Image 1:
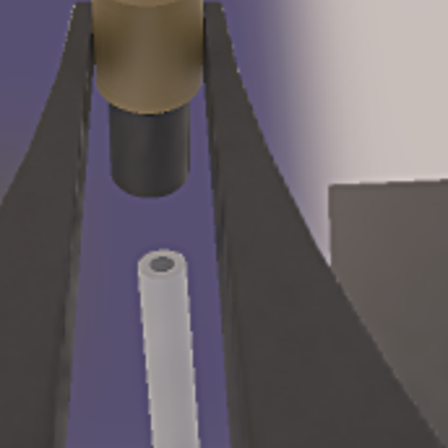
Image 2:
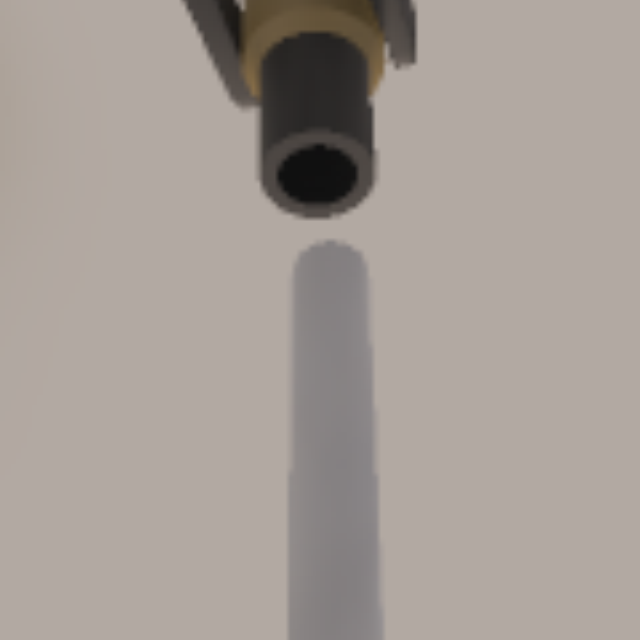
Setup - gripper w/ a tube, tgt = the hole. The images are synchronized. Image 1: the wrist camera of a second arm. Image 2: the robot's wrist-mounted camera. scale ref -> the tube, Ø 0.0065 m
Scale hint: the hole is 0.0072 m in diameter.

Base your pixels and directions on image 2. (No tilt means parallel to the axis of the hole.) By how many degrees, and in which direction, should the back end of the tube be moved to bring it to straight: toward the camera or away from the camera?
15°, away from the camera
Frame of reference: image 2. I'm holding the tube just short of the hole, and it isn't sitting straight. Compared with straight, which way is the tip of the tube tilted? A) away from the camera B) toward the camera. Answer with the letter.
A
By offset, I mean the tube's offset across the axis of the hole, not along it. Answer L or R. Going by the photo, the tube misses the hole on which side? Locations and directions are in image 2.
R
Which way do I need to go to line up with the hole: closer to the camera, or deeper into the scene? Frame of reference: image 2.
Deeper into the scene.
